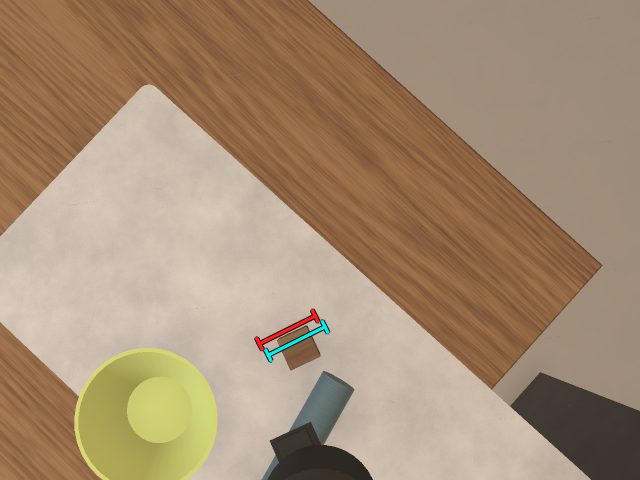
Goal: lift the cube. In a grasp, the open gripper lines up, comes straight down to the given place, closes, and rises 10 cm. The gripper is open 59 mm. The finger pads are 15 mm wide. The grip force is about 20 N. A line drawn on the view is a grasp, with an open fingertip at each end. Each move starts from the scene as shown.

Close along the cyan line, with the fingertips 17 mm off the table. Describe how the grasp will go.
It's held firmly, and lifts cleanly.

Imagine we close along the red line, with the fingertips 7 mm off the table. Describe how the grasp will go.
It's held firmly, and lifts cleanly.

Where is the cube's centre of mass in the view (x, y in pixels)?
(299, 347)
